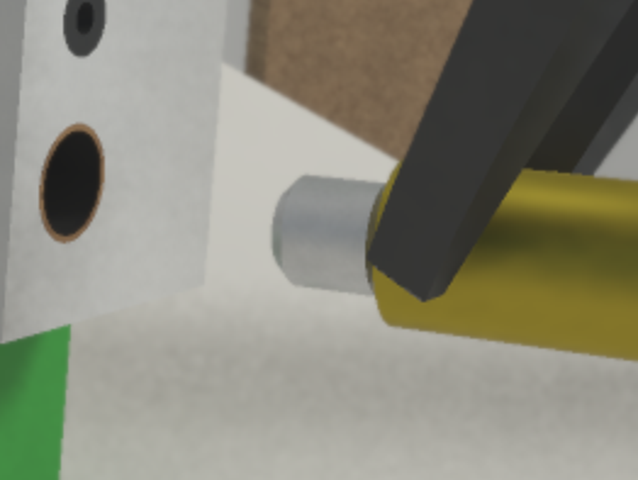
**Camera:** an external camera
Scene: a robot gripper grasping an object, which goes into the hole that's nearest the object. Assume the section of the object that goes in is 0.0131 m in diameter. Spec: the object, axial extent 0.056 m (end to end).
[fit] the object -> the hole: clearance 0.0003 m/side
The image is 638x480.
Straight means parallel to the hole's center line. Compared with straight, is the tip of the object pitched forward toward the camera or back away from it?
The tip is pitched forward toward the camera.

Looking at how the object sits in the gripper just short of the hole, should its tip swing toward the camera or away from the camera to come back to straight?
Its tip should swing 4.4° away from the camera.

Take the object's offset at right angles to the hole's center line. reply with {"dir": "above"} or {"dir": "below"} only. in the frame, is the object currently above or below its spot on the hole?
{"dir": "below"}

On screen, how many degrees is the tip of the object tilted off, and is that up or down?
3.5°, down

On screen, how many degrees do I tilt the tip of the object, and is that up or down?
3.5°, up

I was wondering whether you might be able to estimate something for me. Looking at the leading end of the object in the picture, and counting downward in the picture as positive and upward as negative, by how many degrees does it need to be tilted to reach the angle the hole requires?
-3.5°
